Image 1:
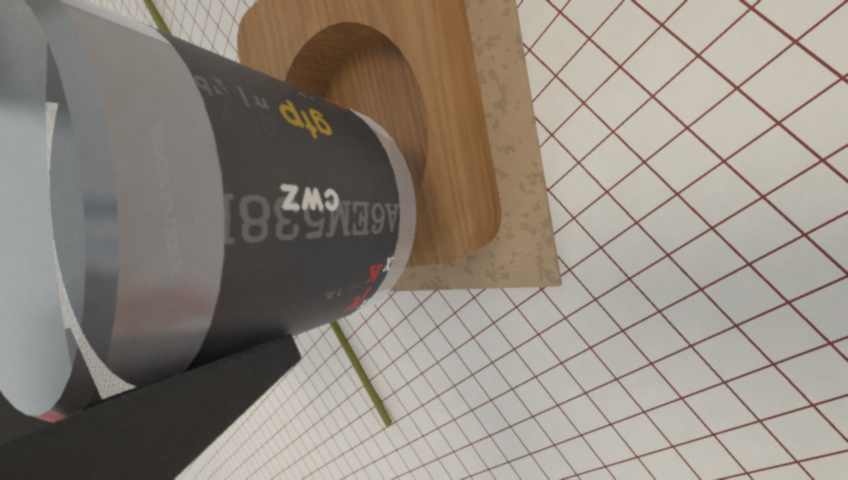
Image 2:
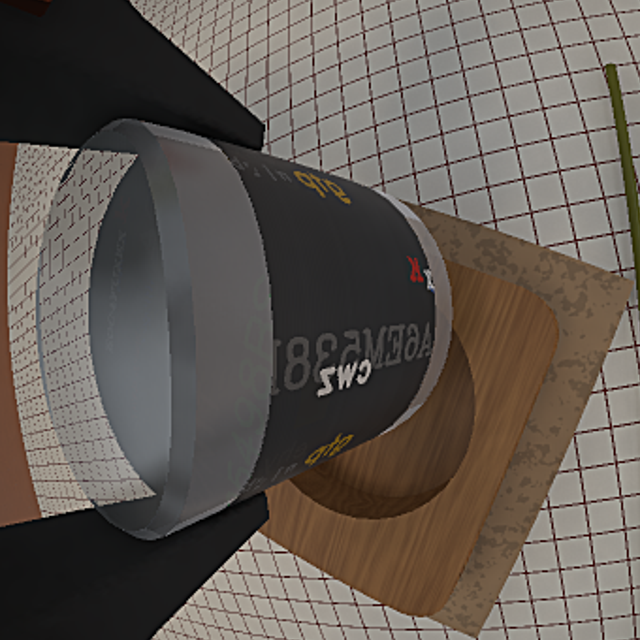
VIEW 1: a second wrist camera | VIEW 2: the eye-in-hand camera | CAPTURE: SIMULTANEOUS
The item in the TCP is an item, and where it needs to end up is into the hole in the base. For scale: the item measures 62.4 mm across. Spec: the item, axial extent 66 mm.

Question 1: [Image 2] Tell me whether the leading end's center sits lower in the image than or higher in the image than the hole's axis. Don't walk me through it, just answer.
higher
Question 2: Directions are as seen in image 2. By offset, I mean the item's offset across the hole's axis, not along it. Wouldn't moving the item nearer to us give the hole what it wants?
No
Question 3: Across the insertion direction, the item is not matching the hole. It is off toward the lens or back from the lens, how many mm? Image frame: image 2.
Toward the lens, 7.9 mm.
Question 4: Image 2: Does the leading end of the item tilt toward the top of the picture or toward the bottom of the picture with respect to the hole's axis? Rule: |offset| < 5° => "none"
none
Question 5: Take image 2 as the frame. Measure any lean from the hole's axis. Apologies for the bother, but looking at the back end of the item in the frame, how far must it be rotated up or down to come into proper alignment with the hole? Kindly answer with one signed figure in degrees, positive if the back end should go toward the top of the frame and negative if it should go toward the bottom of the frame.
+3°
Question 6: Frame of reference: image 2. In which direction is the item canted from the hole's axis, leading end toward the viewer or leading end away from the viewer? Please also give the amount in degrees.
toward, 9°
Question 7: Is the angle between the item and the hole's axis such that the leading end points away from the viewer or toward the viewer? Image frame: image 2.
toward
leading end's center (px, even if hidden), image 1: [332, 214]
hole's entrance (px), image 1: [340, 142]
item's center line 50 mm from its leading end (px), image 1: [137, 211]
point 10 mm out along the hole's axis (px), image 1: [316, 140]
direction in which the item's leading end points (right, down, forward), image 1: [0.47, -0.07, 0.88]
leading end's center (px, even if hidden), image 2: [341, 312]
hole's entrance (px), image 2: [350, 399]
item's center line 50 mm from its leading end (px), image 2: [165, 326]
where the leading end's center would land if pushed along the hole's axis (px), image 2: [365, 314]
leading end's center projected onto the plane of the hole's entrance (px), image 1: [363, 209]
